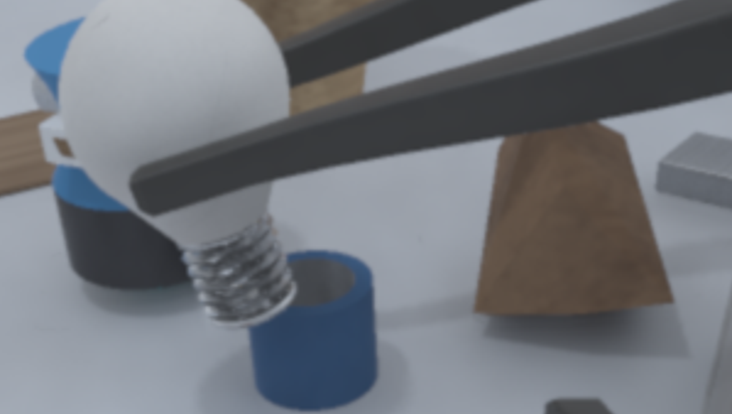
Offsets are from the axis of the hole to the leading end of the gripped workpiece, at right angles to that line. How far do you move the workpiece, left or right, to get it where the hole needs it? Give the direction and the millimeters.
10.2 mm right
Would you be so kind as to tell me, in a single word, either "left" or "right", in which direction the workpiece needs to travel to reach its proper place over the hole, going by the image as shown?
right
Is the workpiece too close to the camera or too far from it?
Too close
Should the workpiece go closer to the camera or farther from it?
Farther
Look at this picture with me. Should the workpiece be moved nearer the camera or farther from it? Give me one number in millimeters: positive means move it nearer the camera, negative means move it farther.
-9.6 mm
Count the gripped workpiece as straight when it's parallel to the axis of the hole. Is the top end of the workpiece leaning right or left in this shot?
Left.
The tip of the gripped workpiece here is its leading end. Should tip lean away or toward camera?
away
